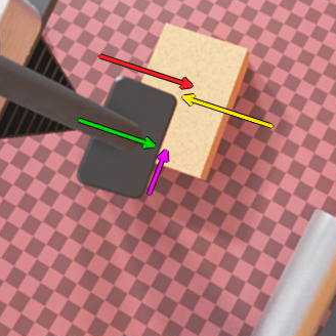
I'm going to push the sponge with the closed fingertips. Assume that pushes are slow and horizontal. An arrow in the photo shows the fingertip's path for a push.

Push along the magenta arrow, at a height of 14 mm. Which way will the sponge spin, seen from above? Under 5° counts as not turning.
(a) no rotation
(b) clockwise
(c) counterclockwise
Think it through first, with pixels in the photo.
The push goes from (149, 193) to (165, 151).
In the photo, it goes mostly up.
The center of mass is at (185, 101).
The push's line passes through the center of mass.
Pushing up, through the center of mass, slides it with almost no turn.
Answer: a
